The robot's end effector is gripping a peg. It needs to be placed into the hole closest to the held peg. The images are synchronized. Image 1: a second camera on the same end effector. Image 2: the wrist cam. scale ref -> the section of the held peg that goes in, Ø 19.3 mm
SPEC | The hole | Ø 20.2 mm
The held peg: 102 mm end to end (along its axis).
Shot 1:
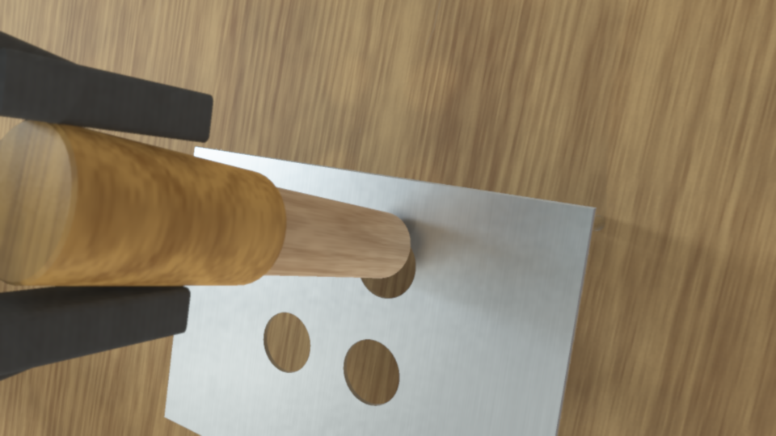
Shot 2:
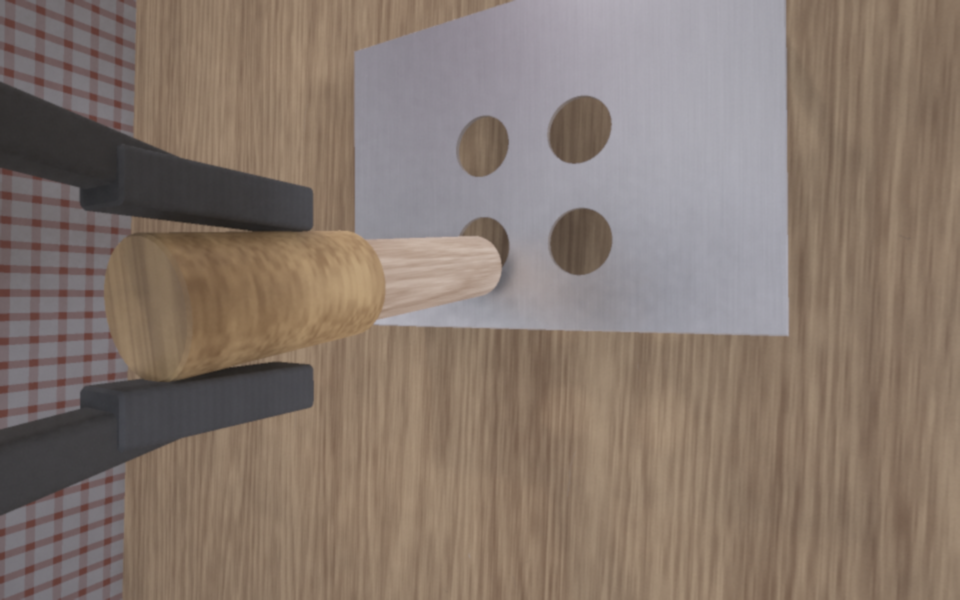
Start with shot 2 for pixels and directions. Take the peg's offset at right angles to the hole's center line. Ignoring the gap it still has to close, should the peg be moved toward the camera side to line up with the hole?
No
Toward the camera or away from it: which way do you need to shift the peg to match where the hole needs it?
Away
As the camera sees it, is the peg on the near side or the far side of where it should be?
the near side
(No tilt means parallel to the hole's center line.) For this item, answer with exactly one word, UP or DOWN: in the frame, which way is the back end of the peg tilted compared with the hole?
DOWN
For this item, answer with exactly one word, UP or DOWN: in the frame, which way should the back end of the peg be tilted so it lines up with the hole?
UP
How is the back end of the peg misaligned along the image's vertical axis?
Tilted down
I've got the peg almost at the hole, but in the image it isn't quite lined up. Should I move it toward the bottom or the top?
top
